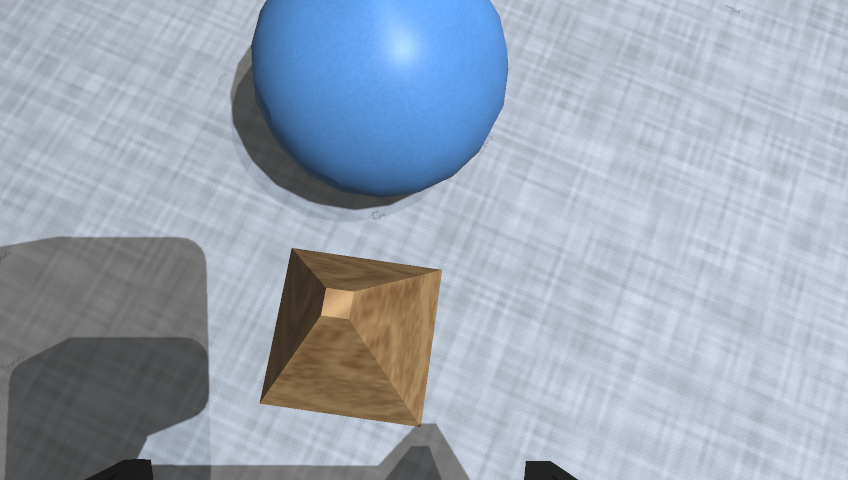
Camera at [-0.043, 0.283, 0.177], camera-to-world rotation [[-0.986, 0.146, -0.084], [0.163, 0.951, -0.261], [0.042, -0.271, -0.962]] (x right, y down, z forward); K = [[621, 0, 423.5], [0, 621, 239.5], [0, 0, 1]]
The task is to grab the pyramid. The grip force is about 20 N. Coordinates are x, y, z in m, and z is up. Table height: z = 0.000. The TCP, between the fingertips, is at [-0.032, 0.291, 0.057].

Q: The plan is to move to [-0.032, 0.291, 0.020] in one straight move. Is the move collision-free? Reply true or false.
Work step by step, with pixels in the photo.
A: Path of the gripper's tip: [340, 470] to [354, 457]
Height above the table: 0.057 m to 0.020 m
Nothing is in the way.
Answer: true

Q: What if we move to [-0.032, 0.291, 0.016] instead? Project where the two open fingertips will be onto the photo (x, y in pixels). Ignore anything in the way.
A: [216, 455] and [491, 456]

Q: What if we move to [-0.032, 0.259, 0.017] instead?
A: [206, 325] and [468, 328]
